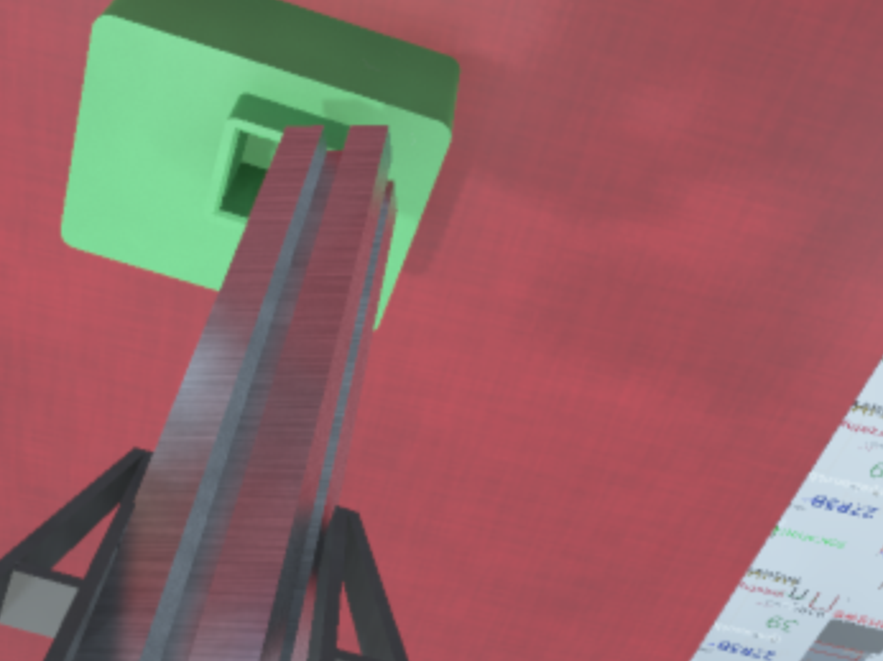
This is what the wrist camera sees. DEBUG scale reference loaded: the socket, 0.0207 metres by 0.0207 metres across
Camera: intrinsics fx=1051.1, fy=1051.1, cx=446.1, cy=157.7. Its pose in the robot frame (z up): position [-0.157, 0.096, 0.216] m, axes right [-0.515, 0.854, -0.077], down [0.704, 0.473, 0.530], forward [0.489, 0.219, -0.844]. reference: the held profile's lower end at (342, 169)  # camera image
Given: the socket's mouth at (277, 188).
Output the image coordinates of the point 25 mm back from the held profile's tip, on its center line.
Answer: (320, 246)
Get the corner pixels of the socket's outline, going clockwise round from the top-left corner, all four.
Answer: (238, 132), (338, 164), (313, 241), (218, 212)
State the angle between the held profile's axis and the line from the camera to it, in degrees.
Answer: 34
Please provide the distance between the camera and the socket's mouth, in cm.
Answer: 21.8 cm
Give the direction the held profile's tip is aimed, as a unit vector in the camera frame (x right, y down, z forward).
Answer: [0.08, -0.53, 0.84]
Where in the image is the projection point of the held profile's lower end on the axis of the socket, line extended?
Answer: (272, 200)
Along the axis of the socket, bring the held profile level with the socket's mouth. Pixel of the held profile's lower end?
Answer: (346, 157)
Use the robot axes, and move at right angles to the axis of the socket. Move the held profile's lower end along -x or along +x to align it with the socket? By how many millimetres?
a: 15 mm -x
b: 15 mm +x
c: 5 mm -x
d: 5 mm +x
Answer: b
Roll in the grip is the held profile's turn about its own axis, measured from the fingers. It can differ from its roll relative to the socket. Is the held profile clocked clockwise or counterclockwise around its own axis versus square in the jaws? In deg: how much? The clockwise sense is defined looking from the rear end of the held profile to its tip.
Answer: 22° counterclockwise
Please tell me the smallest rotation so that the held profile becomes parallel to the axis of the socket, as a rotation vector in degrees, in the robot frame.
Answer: [0, 0, 0]
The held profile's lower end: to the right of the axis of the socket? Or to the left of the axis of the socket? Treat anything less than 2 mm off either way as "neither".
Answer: Right
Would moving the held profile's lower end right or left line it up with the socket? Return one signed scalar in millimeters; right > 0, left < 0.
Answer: -11
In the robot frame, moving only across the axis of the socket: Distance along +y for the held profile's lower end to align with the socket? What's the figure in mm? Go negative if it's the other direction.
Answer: -8
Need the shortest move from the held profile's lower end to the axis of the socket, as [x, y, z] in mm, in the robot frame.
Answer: [14.5, -8.4, 0.0]
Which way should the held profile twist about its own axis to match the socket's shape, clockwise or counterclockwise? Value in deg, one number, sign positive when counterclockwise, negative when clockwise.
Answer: -21
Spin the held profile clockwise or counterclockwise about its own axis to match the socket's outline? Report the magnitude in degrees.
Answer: 21° clockwise
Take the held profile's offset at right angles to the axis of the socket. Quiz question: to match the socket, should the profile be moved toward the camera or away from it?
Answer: Away from it
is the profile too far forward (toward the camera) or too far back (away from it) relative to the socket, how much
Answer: too far forward, 13 mm
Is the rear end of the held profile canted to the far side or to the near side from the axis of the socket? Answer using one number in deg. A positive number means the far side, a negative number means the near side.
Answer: 0
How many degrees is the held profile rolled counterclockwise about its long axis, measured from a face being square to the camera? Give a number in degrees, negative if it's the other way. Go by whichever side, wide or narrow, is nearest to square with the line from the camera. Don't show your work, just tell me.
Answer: 20
